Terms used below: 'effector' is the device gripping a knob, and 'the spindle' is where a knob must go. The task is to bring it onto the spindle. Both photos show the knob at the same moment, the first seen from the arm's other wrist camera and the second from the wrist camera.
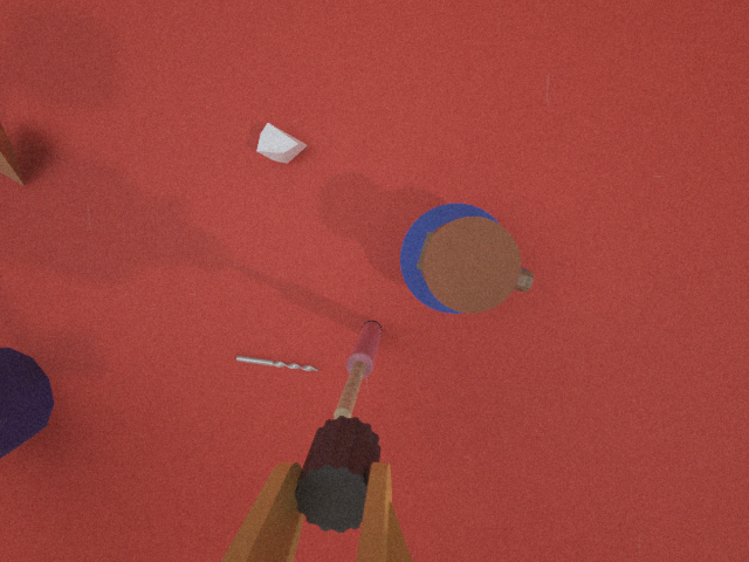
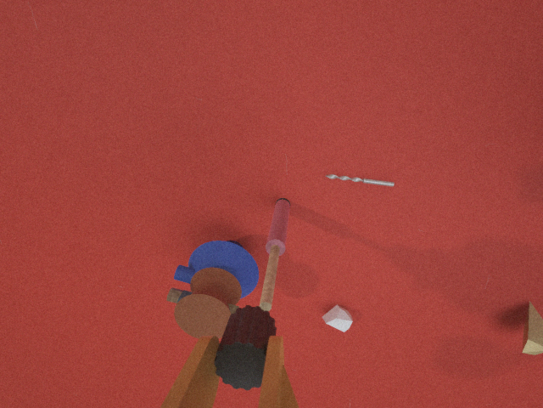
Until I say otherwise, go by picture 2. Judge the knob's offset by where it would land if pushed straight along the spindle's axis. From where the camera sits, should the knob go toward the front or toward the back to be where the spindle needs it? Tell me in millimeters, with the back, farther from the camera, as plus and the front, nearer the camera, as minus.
+1.4 mm
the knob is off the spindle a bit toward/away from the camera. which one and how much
toward, 1.4 mm
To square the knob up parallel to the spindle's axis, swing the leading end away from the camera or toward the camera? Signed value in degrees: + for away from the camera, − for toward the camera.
-8
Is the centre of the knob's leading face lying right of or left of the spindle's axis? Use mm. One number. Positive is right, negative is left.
-3.7
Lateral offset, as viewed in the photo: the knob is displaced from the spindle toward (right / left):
Left
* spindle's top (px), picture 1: (342, 416)
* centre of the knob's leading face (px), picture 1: (347, 445)
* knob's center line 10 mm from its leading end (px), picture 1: (340, 472)
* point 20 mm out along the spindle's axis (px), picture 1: (329, 452)
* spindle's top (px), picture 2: (265, 306)
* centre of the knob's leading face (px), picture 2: (252, 326)
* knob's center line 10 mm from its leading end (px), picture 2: (247, 346)
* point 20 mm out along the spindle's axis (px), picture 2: (258, 347)
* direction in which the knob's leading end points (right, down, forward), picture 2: [0.07, -0.25, 0.97]
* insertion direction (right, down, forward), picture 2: [0.08, -0.38, 0.92]
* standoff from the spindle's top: 12.7 mm
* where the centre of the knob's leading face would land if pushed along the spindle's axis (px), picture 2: (257, 302)
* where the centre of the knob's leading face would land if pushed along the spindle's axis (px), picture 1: (353, 423)
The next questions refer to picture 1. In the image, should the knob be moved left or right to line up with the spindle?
Left
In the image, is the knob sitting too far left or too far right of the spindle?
Right
